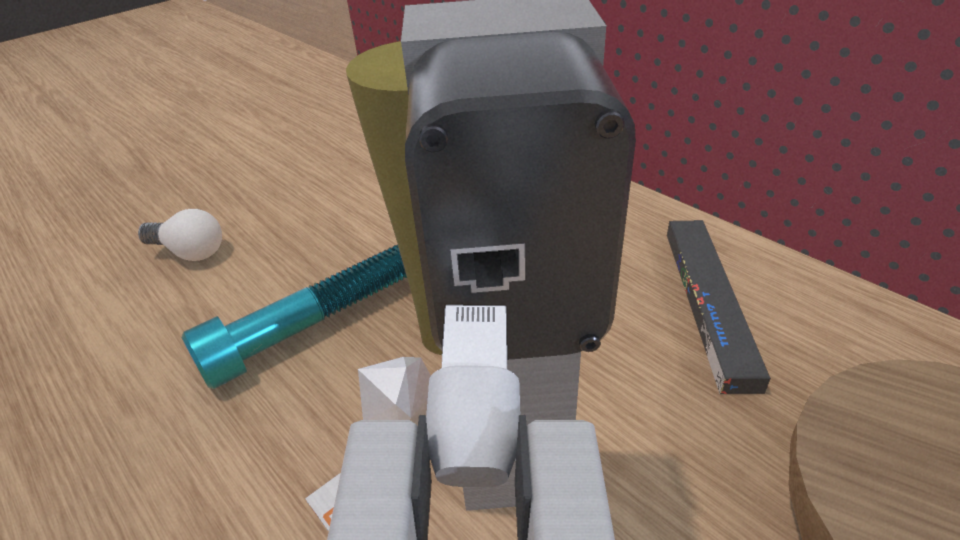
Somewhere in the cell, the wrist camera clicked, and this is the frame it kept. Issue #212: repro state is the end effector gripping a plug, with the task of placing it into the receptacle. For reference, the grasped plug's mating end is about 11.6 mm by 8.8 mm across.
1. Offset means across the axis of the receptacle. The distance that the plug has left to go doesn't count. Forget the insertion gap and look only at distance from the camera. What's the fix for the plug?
Move it toward the camera.
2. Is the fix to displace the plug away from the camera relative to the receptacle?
No
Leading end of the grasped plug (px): (475, 315)
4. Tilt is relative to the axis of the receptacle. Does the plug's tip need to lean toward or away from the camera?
It needs to lean away from the camera.
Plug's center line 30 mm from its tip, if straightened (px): (486, 445)
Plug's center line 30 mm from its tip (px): (472, 460)
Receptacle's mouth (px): (488, 265)
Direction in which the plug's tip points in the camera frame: [0.02, -0.76, 0.65]
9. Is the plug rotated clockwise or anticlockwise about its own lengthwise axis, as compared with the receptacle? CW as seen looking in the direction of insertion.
Clockwise
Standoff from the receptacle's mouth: 5 mm
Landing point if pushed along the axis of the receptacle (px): (474, 296)
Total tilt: 10 degrees
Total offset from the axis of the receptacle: 9 mm
